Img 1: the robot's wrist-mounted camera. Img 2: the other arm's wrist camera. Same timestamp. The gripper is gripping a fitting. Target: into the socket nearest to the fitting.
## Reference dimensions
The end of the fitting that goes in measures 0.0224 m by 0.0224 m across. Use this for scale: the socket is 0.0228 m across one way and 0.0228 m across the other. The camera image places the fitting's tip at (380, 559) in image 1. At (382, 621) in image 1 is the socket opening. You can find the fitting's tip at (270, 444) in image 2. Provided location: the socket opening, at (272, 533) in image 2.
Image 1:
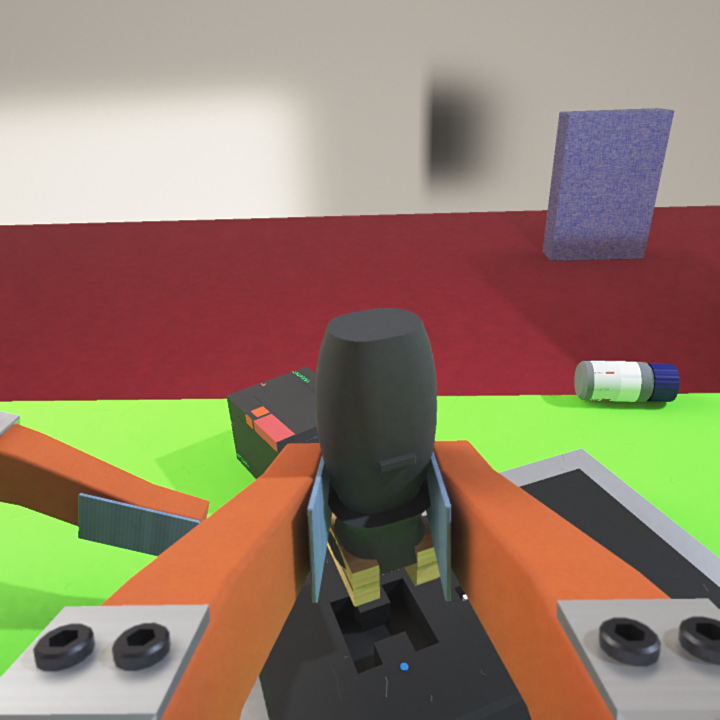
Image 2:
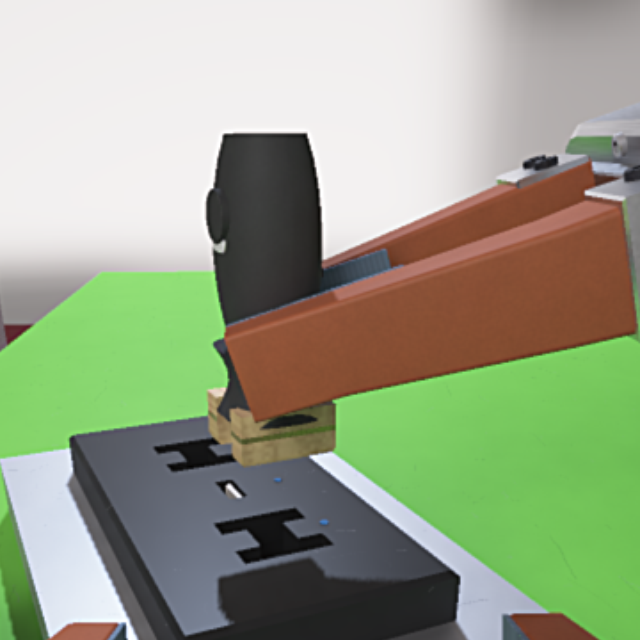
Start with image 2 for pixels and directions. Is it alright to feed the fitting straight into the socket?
Yes. It's lined up and straight, so slide it straight in.

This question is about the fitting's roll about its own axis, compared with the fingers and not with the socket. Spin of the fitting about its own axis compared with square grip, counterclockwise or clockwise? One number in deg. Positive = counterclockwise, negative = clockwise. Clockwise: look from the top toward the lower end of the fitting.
+22
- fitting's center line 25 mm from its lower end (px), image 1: (378, 482)
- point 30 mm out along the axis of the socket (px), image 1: (380, 540)
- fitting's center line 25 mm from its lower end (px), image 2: (268, 336)
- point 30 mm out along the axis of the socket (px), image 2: (269, 417)
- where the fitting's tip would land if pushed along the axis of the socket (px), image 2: (272, 534)
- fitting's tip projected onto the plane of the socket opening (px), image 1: (381, 622)
